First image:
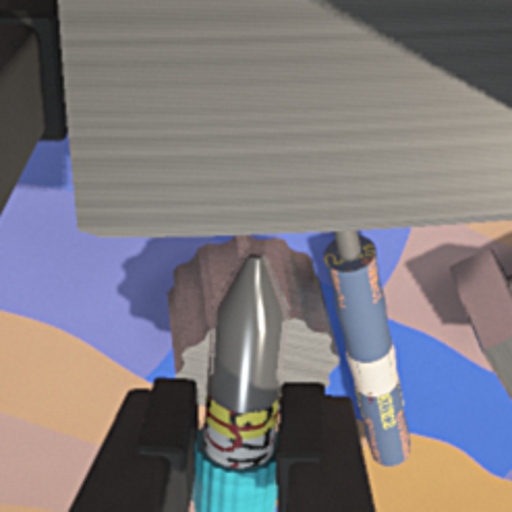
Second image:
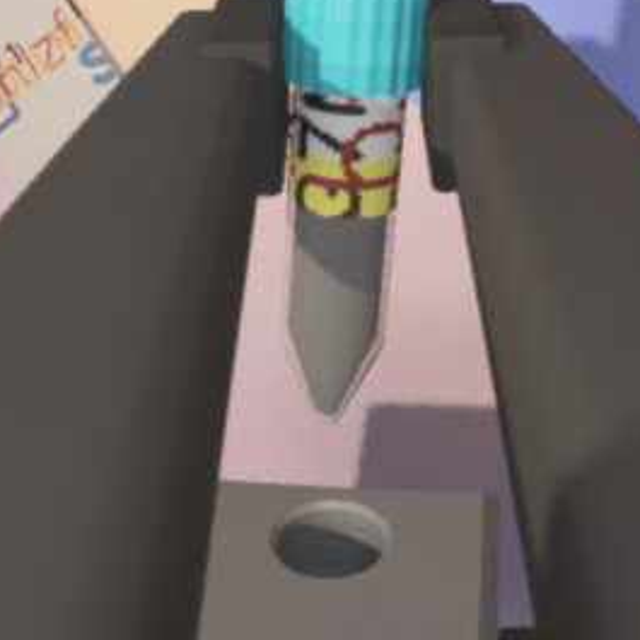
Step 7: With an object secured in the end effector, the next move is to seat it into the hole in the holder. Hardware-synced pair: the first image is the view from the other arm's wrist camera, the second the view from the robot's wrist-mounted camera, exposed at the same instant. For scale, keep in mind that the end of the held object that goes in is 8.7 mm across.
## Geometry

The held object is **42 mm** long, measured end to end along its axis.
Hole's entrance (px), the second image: (330, 538)

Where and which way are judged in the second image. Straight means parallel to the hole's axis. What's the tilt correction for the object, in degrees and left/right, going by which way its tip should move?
6° right

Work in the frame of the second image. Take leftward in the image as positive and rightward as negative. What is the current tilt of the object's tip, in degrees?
6°
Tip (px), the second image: (325, 417)
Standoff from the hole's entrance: 14.3 mm
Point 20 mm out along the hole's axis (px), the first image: (256, 294)
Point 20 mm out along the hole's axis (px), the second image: (323, 359)
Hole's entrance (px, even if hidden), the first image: (253, 131)

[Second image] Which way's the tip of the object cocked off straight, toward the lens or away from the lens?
Toward

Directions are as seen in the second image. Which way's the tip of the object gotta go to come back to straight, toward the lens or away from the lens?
Away
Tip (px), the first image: (255, 252)

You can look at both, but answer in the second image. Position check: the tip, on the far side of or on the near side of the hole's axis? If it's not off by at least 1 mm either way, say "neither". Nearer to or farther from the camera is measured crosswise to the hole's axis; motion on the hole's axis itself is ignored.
neither
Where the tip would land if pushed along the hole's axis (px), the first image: (252, 133)
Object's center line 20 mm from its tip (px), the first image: (243, 385)
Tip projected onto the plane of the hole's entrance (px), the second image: (330, 541)

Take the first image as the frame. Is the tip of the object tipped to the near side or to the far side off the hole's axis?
Near side

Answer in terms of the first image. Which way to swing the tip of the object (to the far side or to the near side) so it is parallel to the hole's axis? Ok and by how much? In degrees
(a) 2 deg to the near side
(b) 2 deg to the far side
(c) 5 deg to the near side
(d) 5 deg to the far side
d

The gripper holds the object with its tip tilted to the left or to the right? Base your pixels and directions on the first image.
The tip is tilted to the right.

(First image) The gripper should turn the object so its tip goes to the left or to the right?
So the tip goes to the left.
